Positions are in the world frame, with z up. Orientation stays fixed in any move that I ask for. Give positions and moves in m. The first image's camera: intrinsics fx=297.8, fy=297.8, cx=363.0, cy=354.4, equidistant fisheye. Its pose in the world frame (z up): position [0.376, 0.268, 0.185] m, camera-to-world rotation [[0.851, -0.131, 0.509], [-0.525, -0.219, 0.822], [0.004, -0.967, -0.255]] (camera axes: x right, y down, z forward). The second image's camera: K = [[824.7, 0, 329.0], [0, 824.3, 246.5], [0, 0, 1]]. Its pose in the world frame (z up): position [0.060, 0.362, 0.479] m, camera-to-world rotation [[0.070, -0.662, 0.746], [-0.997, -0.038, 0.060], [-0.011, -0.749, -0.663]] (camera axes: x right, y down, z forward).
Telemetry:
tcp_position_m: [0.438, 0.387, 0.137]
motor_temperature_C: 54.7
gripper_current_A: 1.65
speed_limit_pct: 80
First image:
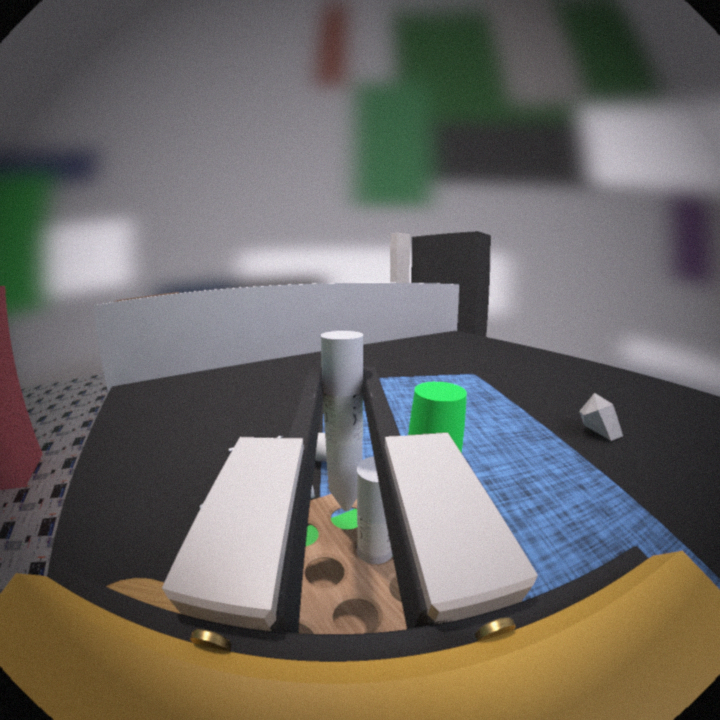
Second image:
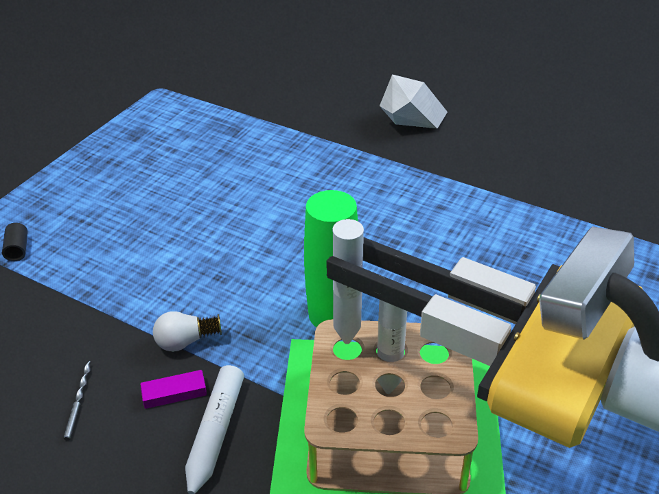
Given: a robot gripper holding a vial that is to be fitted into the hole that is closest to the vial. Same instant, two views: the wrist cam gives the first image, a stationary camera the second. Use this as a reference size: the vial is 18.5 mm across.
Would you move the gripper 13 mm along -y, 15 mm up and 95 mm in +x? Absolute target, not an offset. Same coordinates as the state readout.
[0.533, 0.374, 0.152]

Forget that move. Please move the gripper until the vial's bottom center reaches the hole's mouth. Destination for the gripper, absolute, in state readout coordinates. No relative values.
[0.438, 0.387, 0.130]
